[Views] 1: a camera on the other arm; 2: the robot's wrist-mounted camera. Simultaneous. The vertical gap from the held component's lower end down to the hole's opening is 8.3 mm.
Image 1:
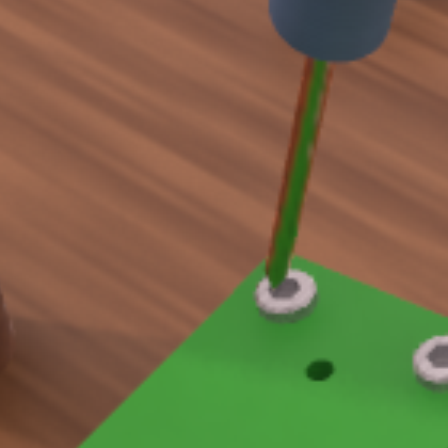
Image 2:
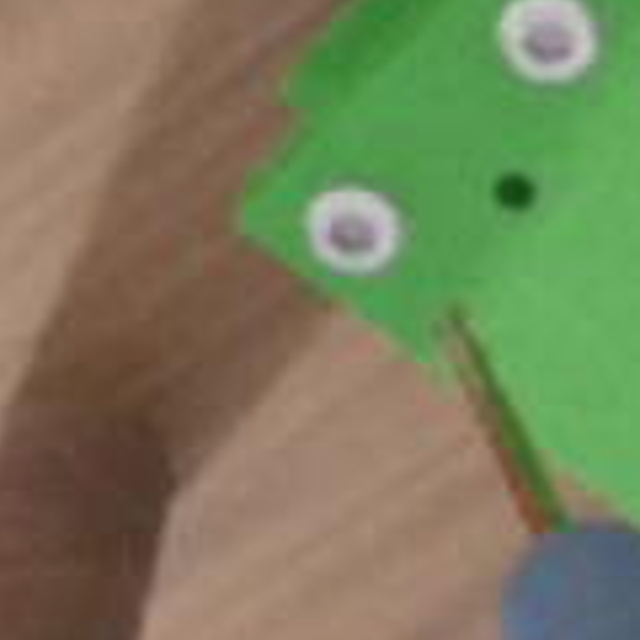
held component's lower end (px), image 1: (273, 287)
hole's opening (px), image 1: (319, 370)
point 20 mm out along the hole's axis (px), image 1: (280, 212)
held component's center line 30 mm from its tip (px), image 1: (312, 99)
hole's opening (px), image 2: (515, 192)
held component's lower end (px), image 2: (442, 304)
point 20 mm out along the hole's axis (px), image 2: (469, 390)
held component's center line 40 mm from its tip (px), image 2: (587, 599)
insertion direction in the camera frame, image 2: [0.05, -0.45, 0.89]
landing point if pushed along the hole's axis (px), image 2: (462, 226)
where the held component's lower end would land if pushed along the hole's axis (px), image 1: (289, 349)
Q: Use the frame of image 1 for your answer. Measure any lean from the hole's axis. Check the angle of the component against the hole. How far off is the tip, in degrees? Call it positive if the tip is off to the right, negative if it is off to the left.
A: -12°
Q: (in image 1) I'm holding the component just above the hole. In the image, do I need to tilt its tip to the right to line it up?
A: Yes
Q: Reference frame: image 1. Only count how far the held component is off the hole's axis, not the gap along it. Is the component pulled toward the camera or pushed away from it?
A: pushed
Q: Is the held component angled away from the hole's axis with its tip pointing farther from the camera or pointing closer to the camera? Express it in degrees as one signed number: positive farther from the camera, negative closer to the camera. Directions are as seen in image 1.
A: +20
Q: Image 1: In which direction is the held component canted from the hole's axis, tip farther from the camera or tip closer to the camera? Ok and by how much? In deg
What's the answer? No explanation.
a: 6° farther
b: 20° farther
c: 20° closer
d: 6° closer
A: b
